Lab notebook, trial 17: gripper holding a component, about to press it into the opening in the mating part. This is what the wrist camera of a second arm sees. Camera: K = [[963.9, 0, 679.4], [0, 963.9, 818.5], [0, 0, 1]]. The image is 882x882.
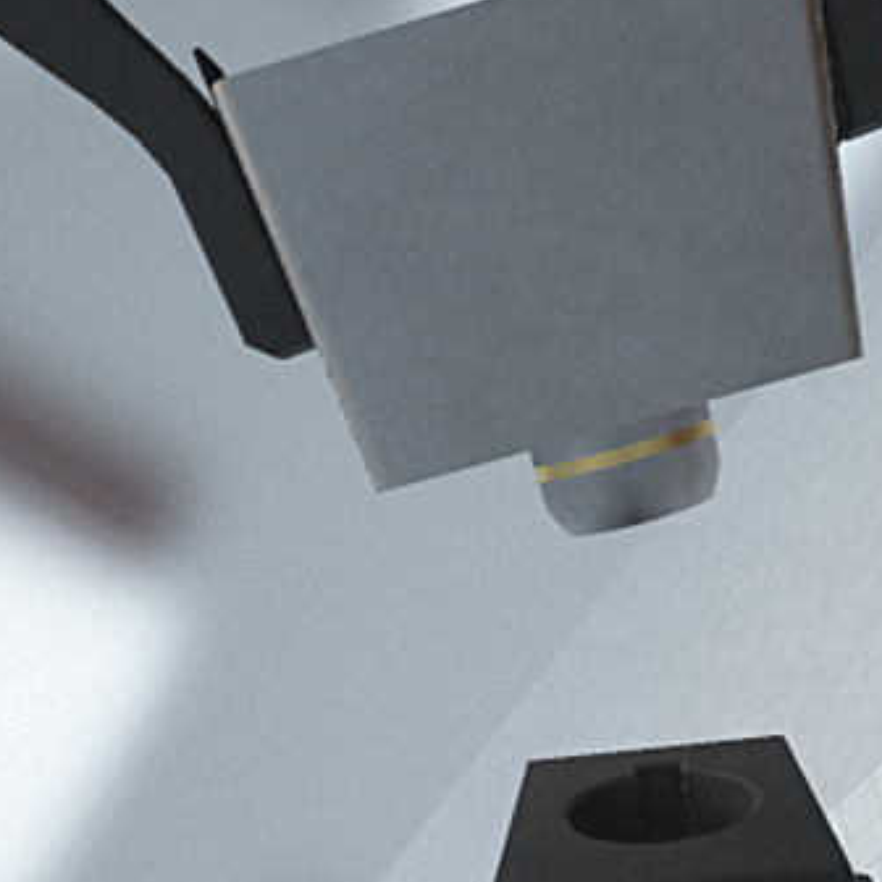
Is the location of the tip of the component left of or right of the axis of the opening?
right
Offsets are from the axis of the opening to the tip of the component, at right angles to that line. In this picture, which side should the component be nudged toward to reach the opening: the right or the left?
It should be nudged toward the left.
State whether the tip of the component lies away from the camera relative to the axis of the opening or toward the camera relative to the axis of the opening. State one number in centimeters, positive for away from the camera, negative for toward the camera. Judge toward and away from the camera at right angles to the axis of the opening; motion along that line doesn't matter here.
1.74
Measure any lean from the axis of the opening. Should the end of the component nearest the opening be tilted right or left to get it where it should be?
left
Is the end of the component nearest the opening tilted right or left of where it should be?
right
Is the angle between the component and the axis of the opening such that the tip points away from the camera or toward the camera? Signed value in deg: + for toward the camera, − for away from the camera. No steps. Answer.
-2
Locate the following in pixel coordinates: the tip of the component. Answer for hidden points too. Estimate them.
[640, 513]
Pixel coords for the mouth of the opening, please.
[661, 802]
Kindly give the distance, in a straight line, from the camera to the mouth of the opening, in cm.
11.0 cm
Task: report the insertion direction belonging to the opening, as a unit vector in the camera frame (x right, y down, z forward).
[0.09, 0.92, 0.38]
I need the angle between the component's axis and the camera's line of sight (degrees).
83
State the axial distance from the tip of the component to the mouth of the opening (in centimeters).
3.00
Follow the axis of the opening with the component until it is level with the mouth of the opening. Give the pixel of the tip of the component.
[664, 753]
